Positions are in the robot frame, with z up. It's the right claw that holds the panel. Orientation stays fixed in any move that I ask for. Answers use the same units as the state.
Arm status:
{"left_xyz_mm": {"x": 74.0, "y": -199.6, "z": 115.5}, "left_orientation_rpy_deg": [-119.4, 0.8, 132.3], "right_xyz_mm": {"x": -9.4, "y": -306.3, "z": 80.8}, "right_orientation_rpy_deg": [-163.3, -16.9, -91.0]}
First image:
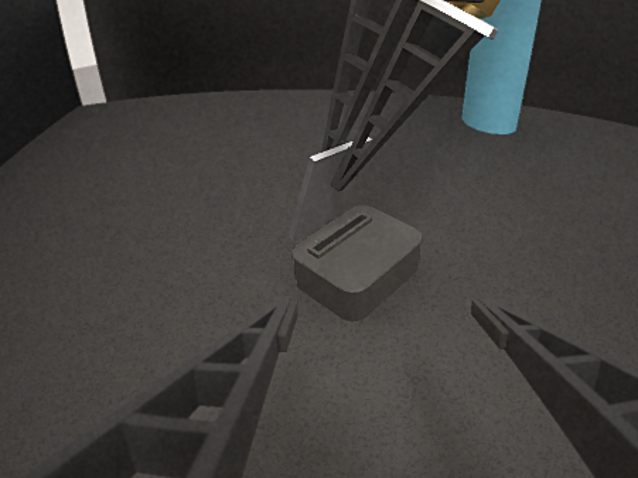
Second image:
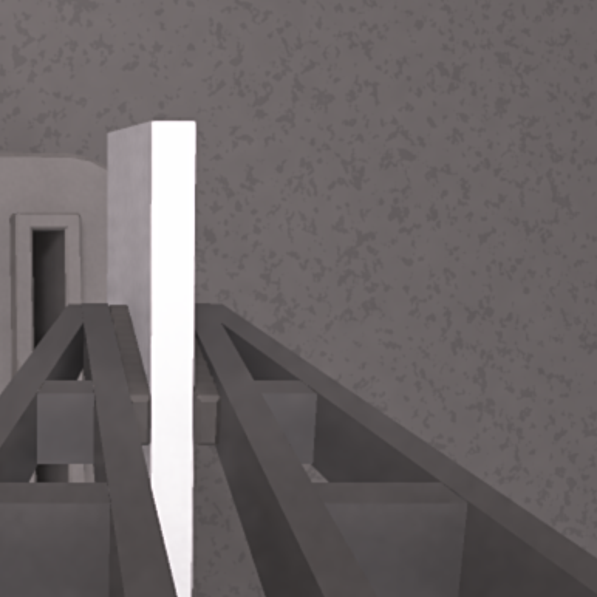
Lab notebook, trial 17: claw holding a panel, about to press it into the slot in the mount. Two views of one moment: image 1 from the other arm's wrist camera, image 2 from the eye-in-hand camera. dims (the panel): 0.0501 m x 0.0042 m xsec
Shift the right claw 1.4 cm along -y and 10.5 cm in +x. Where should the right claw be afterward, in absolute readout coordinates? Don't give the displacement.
{"x": 95.6, "y": -320.3, "z": 80.8}
